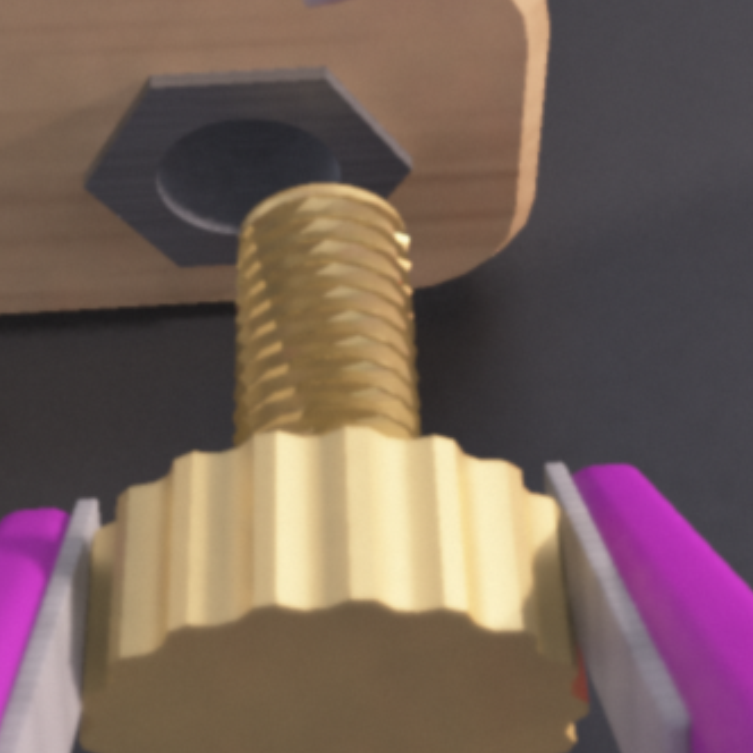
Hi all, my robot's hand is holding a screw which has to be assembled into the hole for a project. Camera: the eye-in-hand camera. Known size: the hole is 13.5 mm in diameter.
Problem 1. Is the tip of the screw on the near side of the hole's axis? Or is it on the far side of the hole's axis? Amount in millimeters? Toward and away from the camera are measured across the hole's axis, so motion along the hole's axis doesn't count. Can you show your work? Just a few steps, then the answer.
Tip at (322,236), hole at (248,178)
Gap along the axis ≈ 8.4 mm
Pushed straight in, it lands at (317,144)
Its miss has a component of 31.7 px to the near side
Scale that way ≈ 8.78 px/mm
Offset = 31.7 / 8.78 = 3.6 mm
Answer: Near side, 3.6 mm

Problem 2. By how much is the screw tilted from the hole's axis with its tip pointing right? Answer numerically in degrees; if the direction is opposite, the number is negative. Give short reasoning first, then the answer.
Tip at (322,236)
30 mm back along its center line: (332,624)
If it were straight, that would be at (344,636)
The difference has a component of 11.5 px left
At about 16.91 px/mm, that's 11.5 / 16.91 = 0.7 mm
Its tail end leans asin(0.7 / 30) = 1° that way, so its tip points right
Answer: 1

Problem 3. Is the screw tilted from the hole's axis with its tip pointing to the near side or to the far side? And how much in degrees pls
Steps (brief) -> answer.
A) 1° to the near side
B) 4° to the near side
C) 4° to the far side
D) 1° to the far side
If it were straight, the screw would be seen about 53° from end-on
It's seen about 49° from end-on
Its tail end leans 53 - 49 = 4° to the near side, so its tip points to the far side
Answer: C
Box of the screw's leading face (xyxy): [239, 181, 404, 288]
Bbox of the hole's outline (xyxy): [156, 118, 339, 234]
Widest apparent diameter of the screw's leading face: 165 px
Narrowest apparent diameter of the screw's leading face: 107 px
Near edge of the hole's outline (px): (244,118)
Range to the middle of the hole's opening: 13.6 cm
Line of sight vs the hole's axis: 51°
